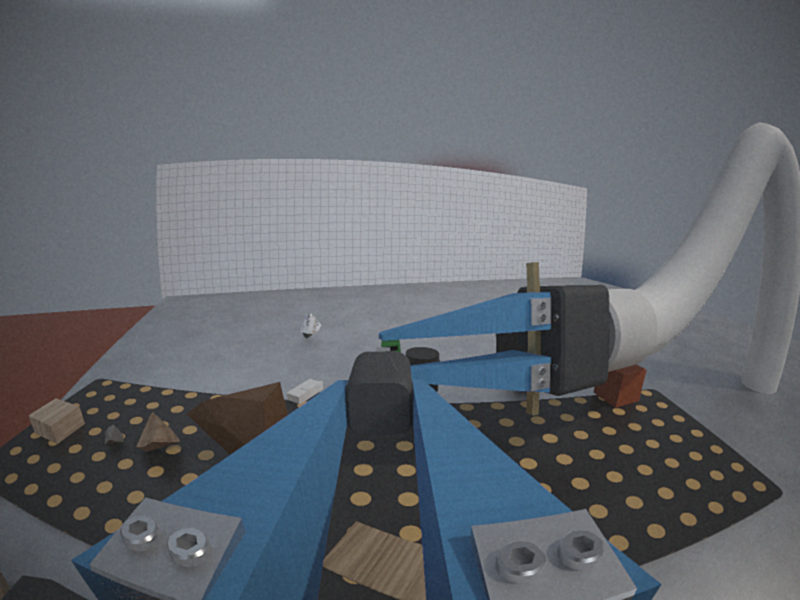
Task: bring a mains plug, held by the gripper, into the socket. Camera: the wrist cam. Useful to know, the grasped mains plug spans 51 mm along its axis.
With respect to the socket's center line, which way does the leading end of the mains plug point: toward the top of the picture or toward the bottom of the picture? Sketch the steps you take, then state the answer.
Leading end at (383, 361)
50 mm back along its center line: (379, 408)
If it were straight, that would be at (382, 391)
The difference has a component of 18.3 px toward the bottom of the picture
At about 2.74 px/mm, that's 18.3 / 2.74 = 6.7 mm
Its tail end leans asin(6.7 / 50) = 8° that way, so its leading end points toward the top of the picture
=> up
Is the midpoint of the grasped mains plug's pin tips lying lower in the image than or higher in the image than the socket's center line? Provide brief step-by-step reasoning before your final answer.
Leading end at (383, 361), socket at (392, 360)
Gap along the axis ≈ 27.8 mm
Pushed straight in, it lands at (384, 351)
Its miss has a component of 8.8 px toward the top of the picture
Scale that way ≈ 1.78 px/mm
Offset = 8.8 / 1.78 = 4.9 mm
=> higher
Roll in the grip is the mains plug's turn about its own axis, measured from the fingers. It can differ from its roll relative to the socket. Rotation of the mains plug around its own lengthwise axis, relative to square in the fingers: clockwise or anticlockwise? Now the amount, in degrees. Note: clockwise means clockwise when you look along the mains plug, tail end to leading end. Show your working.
Across its leading end, its midline runs from (376, 361) to (390, 361)
Square in the fingers, that would run from (376, 361) to (390, 361)
So it's rolled about 0°
=> 0 deg
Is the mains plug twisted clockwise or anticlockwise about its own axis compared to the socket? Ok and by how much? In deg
6 deg clockwise
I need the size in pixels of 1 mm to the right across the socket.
1.8
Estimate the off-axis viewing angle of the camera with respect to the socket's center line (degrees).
11
